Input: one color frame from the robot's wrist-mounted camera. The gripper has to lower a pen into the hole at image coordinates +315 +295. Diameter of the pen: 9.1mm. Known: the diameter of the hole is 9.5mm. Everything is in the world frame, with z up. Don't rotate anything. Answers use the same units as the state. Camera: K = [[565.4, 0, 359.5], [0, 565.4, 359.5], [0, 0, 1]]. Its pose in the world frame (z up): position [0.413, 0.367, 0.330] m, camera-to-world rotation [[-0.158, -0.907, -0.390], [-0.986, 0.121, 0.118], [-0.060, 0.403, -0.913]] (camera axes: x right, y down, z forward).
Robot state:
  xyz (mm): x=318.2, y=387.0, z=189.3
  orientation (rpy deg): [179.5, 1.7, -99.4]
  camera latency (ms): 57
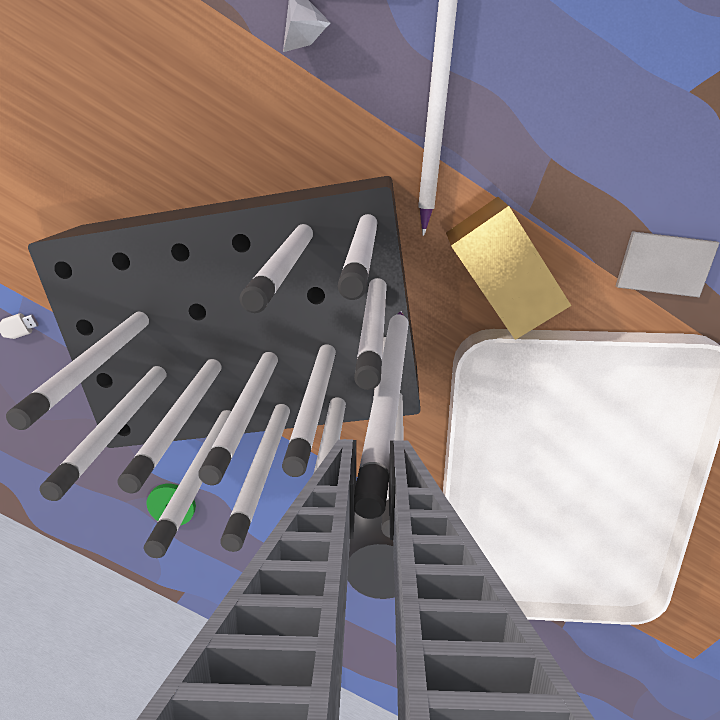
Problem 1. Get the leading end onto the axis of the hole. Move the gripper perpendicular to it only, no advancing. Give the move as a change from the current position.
x=10.7, y=42.7, z=0.0

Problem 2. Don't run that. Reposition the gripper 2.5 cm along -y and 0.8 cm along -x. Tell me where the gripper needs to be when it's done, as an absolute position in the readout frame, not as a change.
x=310.2, y=362.0, z=189.3

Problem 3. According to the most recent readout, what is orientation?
[179.5, 1.7, -99.4]
